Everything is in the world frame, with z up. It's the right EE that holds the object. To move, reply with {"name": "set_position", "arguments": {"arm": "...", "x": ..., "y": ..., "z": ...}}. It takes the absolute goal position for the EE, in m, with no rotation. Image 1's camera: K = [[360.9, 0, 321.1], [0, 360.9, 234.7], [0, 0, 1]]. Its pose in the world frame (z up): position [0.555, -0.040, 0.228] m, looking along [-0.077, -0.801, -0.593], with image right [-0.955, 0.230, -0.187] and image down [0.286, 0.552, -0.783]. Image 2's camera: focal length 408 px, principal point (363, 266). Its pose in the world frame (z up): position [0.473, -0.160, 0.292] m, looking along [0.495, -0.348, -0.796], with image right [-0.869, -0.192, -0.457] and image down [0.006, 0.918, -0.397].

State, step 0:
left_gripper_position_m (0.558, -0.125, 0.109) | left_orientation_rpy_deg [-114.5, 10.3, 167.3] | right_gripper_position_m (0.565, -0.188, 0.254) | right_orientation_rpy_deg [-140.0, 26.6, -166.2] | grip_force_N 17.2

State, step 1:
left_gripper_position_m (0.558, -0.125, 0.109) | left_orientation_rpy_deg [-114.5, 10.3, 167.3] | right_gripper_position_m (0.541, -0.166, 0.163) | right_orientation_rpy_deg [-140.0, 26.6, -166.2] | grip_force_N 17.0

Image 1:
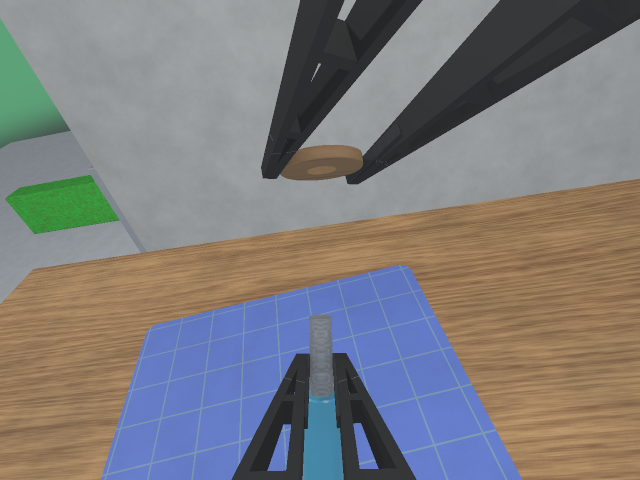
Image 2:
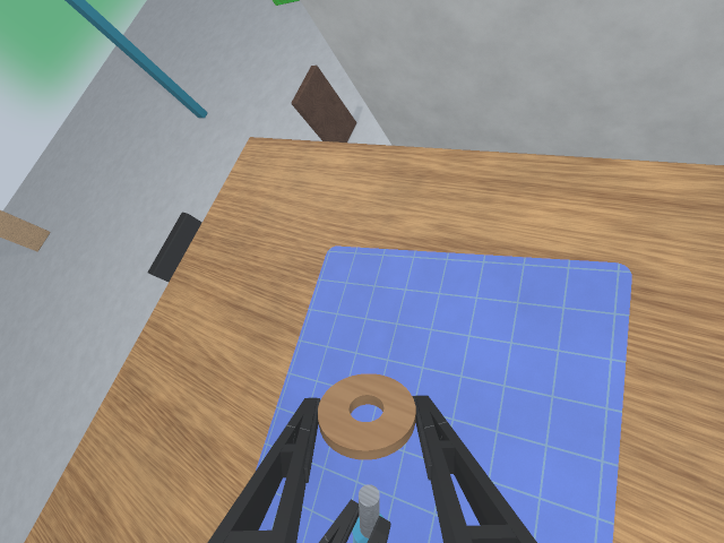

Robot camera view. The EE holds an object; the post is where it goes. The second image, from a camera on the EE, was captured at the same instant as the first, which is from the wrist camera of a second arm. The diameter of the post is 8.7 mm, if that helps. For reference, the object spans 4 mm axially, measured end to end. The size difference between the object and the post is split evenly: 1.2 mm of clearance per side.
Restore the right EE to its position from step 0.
{"name": "set_position", "arguments": {"arm": "right", "x": 0.565, "y": -0.188, "z": 0.254}}
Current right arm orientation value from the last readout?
[-140.0, 26.6, -166.2]
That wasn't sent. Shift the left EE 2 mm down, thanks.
{"name": "set_position", "arguments": {"arm": "left", "x": 0.558, "y": -0.125, "z": 0.107}}
